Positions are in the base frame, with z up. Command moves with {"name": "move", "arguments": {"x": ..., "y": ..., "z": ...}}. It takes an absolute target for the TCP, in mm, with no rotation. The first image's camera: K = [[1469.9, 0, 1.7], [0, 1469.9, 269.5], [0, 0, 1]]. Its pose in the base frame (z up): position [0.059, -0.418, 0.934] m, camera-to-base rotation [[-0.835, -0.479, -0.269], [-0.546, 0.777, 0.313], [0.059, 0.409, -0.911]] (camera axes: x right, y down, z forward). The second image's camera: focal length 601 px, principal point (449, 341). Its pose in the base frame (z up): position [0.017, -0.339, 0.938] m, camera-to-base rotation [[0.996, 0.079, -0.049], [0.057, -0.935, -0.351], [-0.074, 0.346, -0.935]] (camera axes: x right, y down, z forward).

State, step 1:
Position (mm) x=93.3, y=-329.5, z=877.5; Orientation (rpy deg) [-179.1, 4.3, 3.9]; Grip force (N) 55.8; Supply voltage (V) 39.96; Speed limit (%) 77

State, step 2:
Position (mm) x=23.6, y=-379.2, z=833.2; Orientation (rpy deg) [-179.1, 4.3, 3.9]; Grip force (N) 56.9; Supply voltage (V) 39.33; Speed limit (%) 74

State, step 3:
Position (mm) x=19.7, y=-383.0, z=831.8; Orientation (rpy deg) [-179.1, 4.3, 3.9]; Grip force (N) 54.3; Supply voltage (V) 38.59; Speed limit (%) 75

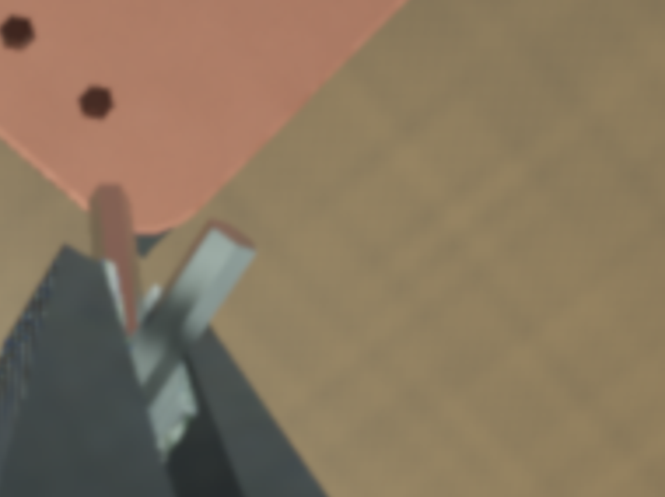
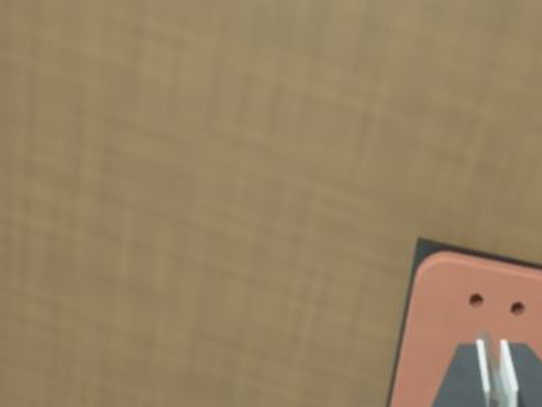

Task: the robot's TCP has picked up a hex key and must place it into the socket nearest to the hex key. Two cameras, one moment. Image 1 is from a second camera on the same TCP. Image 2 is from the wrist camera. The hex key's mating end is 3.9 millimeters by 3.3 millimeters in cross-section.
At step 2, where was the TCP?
x=23.6, y=-379.2, z=833.2
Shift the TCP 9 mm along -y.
{"name": "move", "arguments": {"x": 19.7, "y": -392.0, "z": 831.8}}
